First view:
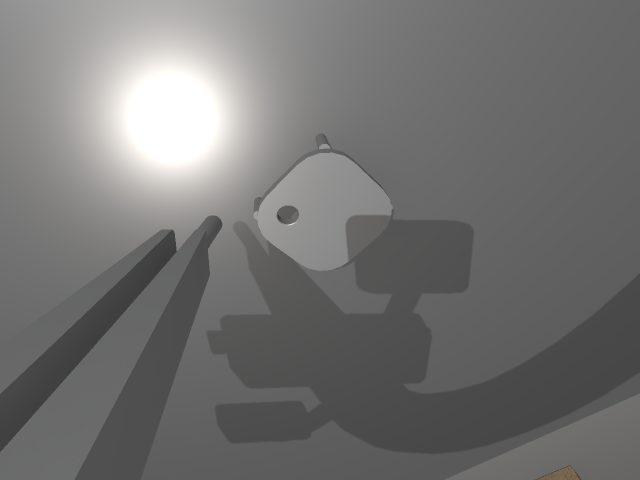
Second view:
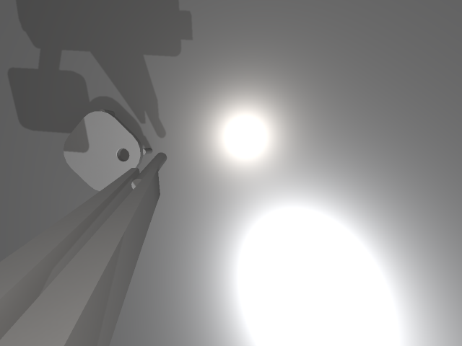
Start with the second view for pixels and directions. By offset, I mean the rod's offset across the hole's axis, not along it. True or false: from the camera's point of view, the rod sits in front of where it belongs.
True
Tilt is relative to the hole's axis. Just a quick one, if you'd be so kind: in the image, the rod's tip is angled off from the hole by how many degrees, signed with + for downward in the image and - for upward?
-13°
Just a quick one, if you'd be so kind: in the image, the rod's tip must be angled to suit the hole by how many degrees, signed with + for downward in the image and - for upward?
+13°
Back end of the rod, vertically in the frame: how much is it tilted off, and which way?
13°, down
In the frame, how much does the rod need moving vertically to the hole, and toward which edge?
7 mm, toward the top edge
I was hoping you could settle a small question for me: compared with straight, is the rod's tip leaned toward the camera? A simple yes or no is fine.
No
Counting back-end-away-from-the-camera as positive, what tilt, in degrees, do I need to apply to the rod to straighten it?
3 degrees
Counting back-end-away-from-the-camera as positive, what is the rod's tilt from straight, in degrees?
-3 degrees
